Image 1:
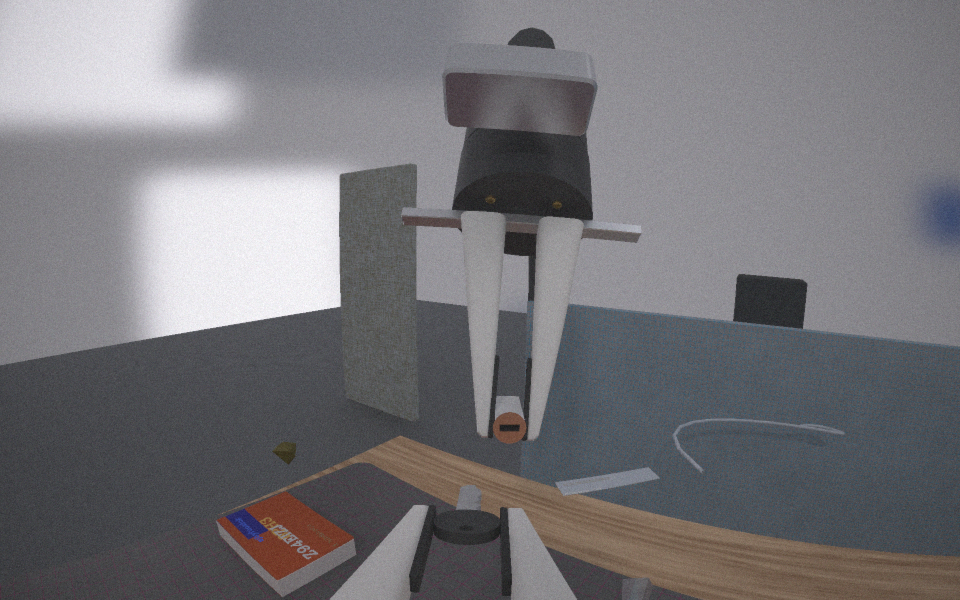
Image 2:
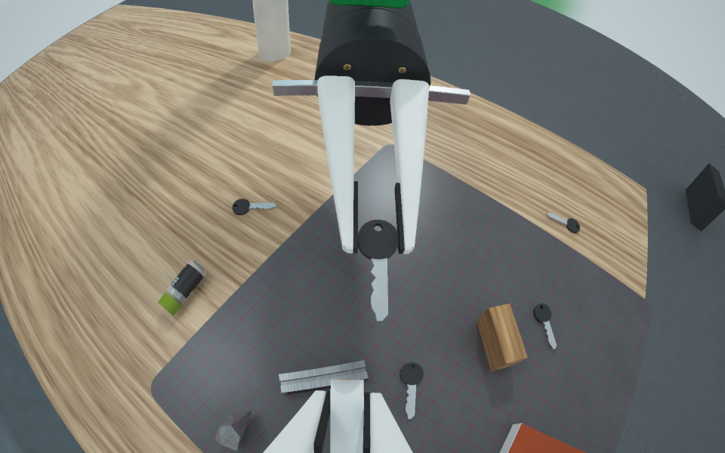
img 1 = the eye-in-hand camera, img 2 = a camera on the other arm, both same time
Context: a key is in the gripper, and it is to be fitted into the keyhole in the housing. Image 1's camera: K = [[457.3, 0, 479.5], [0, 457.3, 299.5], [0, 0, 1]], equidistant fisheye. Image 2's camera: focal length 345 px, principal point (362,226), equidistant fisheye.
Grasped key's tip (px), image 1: (471,488)
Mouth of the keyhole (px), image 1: (509,427)
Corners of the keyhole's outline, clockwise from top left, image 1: (499,424), (519,424), (519,431), (499,431)
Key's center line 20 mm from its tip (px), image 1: (469,506)
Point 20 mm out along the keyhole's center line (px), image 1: (511,444)
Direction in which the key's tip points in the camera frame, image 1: [0.02, 0.10, 0.99]
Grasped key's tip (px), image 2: (379,321)
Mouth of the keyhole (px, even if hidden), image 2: (347,379)
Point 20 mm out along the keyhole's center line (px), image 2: (347,329)
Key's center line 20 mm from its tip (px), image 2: (378,277)
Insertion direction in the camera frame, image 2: [0.01, 0.89, -0.46]
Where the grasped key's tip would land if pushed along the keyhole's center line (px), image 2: (380,380)
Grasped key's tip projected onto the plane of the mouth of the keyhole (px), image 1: (474,461)
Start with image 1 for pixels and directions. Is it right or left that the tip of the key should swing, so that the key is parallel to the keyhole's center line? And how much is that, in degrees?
0°
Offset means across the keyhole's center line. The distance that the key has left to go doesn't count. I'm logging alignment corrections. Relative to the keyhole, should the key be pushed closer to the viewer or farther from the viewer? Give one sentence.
It should be pushed closer to the viewer.
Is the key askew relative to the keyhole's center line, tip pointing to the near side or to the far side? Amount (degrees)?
8° to the far side
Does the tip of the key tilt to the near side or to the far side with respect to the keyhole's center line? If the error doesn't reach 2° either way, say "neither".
Far side
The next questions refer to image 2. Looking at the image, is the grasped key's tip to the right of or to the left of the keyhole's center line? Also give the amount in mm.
13.4 mm right
